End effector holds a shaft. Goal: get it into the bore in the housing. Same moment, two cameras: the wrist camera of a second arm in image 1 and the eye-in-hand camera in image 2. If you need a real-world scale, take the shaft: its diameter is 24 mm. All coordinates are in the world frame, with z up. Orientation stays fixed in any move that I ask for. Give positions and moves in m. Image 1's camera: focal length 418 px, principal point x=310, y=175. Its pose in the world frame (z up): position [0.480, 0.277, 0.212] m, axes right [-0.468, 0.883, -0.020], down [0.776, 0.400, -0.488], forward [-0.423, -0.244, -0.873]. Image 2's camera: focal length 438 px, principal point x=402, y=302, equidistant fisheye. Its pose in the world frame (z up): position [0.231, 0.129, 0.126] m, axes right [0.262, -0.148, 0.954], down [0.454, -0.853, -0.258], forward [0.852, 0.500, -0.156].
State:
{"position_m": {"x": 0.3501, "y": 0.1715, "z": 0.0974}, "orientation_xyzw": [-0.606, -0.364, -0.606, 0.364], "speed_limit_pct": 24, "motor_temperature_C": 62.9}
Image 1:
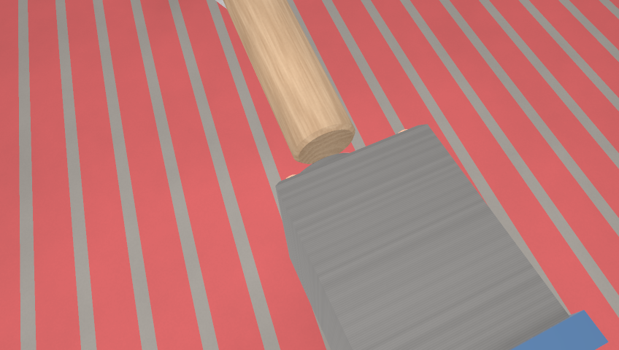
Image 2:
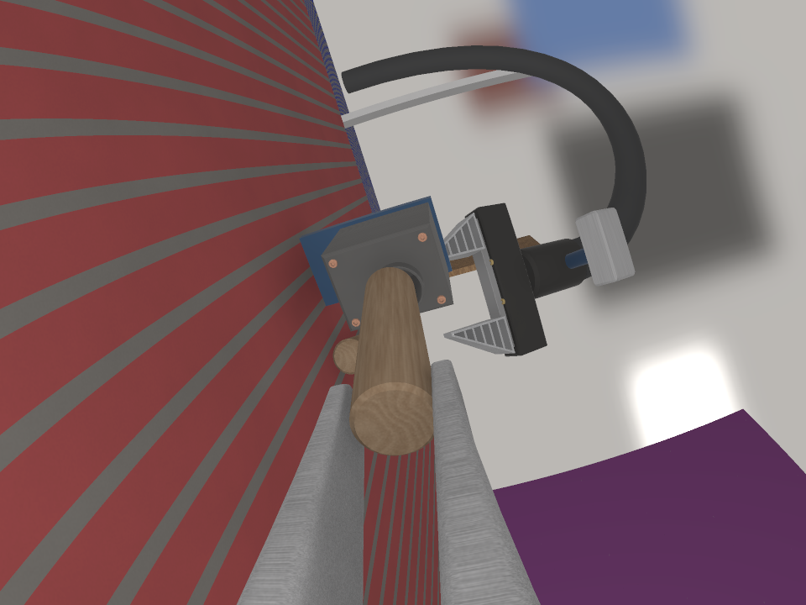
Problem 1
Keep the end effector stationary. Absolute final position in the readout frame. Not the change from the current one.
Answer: {"x": 0.3501, "y": 0.1715, "z": 0.0974}
